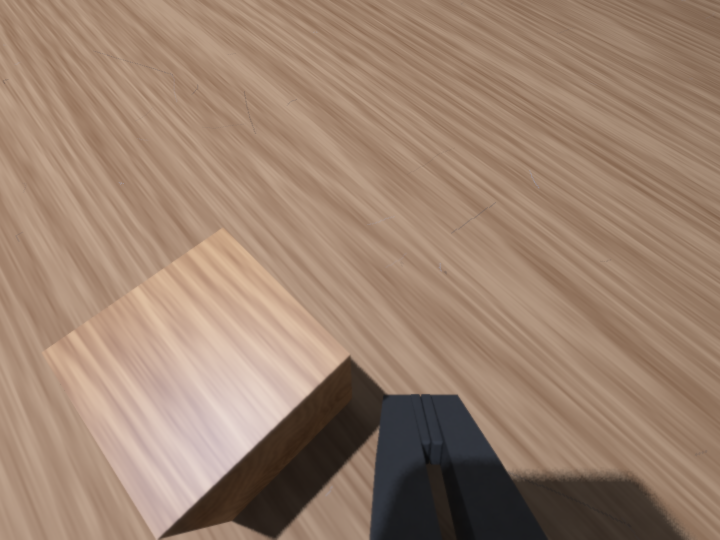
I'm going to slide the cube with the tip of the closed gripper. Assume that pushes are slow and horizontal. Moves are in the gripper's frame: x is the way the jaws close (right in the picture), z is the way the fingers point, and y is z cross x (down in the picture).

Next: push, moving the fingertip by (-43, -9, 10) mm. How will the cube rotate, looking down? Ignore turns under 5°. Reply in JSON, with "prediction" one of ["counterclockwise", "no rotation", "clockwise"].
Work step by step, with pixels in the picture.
The push goes from (419, 403) to (250, 350).
In the picture, it goes mostly left.
The center of mass is at (227, 380). Projected to the push's height, it's at (242, 392).
The push's line passes above the center of mass.
Pushing left, above the center of mass, turns it counterclockwise.
Answer: {"prediction": "counterclockwise"}

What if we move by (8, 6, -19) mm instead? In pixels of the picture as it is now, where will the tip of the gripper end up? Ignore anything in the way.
(470, 491)
